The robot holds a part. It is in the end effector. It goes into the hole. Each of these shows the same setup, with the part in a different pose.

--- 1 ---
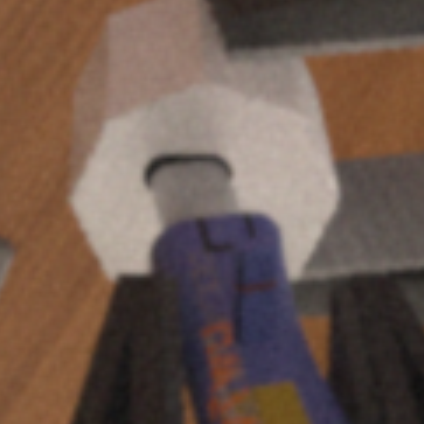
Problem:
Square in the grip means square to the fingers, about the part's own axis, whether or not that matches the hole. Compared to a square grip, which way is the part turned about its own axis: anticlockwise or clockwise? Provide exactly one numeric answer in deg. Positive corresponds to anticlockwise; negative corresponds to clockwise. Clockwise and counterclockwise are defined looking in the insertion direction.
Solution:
-0.2
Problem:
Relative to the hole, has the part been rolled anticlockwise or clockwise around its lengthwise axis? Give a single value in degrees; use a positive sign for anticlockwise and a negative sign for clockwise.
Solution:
0.0
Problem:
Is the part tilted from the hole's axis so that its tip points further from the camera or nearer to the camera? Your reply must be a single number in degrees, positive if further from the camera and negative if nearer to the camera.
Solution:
-2.7
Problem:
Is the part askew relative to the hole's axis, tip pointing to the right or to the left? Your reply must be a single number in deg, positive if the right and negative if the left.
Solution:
-9.2
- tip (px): (188, 178)

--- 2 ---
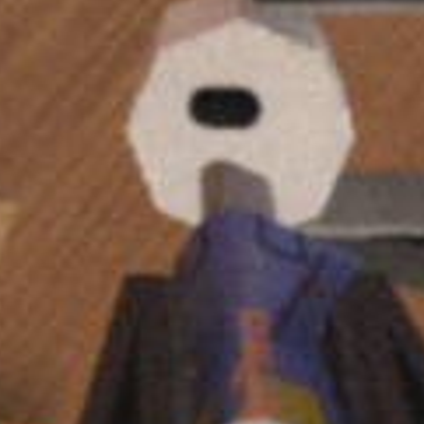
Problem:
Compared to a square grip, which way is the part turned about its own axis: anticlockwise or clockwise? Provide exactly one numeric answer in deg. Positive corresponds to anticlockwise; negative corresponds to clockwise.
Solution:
-26.5
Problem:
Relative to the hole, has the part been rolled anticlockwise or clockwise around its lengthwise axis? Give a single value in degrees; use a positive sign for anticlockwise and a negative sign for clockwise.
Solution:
-26.5
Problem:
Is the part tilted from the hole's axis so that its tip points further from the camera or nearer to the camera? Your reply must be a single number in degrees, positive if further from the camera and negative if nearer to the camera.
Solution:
-15.9
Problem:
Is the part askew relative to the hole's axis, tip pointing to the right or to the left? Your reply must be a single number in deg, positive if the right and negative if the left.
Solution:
-4.6
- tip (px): (235, 182)

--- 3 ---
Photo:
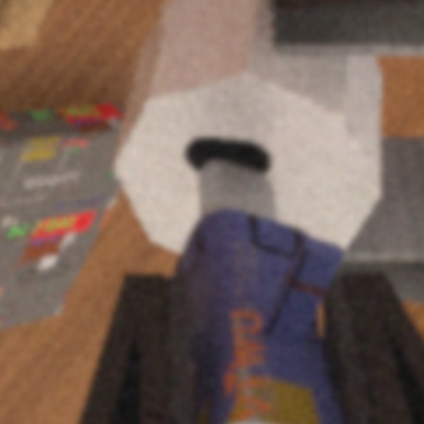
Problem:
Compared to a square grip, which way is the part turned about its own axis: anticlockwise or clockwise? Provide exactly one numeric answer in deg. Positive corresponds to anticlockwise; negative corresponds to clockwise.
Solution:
-20.3
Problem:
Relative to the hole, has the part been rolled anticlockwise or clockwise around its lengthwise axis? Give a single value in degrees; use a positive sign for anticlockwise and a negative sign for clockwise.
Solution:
-20.3
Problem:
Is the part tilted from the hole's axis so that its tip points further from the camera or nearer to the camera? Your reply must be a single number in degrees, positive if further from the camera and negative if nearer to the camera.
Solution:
7.4
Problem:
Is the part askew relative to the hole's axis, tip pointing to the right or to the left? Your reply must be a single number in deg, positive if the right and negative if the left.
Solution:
-9.2
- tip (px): (235, 182)

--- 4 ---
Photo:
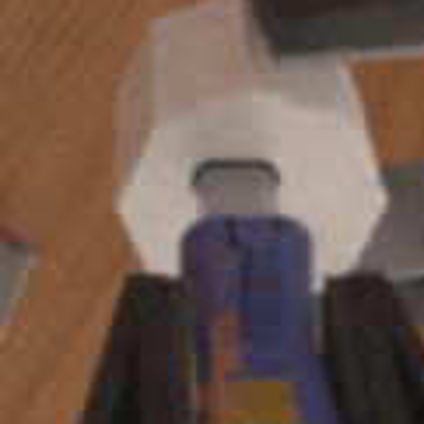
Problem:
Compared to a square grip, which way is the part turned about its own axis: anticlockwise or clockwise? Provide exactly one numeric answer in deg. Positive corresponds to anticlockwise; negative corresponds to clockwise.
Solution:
0.0
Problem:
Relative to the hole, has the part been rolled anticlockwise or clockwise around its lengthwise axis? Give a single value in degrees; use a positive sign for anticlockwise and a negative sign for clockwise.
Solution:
0.0
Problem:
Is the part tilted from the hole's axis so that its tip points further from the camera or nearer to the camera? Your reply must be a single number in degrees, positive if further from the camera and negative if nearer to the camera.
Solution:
0.0
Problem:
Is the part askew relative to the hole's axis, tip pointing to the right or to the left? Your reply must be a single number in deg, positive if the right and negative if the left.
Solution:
0.0
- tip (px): (235, 182)

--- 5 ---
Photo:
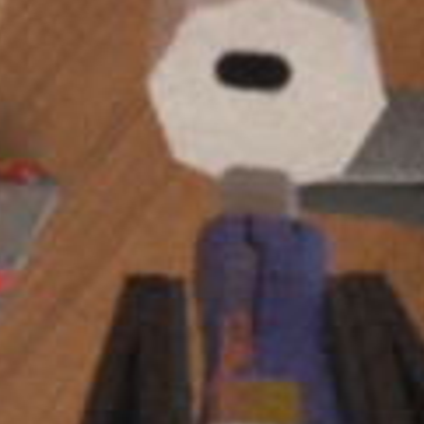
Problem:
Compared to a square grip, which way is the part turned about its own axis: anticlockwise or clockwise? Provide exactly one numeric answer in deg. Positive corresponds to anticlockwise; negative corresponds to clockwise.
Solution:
-3.8
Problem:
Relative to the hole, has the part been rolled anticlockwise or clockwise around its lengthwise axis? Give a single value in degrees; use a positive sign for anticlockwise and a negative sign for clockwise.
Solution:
0.0
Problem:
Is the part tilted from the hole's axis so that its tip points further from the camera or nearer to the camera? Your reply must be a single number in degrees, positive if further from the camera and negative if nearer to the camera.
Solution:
0.1
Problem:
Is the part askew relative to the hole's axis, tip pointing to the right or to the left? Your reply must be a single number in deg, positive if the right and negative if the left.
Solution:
-0.3
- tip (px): (256, 183)

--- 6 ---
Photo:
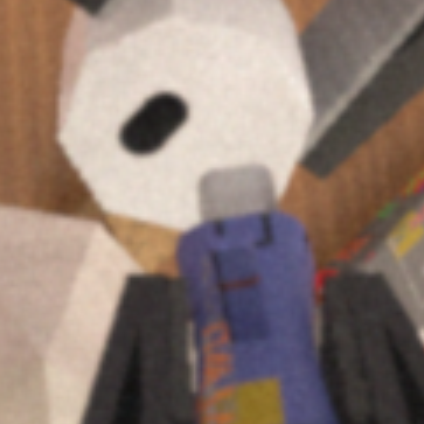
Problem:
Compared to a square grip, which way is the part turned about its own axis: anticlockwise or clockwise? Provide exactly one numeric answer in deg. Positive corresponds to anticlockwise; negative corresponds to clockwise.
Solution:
10.8
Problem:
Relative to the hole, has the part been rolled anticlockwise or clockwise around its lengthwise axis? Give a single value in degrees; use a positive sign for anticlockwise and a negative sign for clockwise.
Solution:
-39.6
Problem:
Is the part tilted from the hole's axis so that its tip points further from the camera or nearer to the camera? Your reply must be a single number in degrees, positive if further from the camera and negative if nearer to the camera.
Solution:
0.0
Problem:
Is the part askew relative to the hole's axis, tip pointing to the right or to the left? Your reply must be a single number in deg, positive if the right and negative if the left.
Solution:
0.0
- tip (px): (235, 182)

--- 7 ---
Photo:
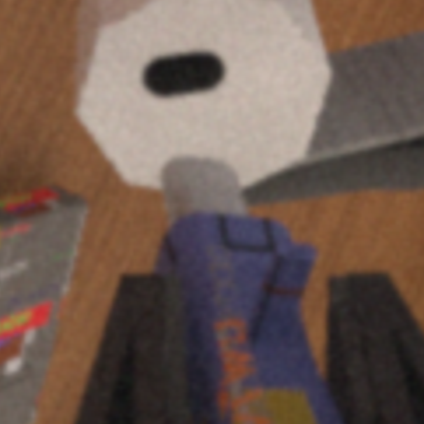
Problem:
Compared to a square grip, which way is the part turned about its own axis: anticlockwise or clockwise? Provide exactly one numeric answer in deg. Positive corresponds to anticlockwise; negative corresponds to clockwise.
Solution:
-13.6
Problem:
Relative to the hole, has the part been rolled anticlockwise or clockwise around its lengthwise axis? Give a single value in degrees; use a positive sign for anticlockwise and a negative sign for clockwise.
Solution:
-21.8
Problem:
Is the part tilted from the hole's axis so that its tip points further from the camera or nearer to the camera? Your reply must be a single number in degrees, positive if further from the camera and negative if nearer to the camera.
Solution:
-3.6
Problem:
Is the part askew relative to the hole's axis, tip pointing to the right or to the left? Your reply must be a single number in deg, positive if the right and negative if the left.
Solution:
-5.6
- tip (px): (197, 173)

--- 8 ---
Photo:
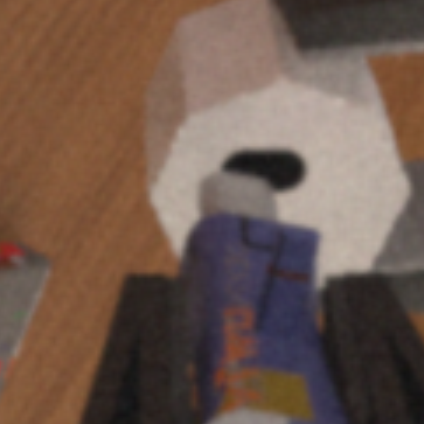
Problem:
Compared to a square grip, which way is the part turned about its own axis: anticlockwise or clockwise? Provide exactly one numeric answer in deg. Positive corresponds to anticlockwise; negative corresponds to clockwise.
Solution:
-12.4
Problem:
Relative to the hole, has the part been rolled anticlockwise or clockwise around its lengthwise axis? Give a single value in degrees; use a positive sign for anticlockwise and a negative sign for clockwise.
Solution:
-12.4
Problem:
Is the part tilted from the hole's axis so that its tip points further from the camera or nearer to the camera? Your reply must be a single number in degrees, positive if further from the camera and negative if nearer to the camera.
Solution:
2.1
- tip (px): (236, 191)
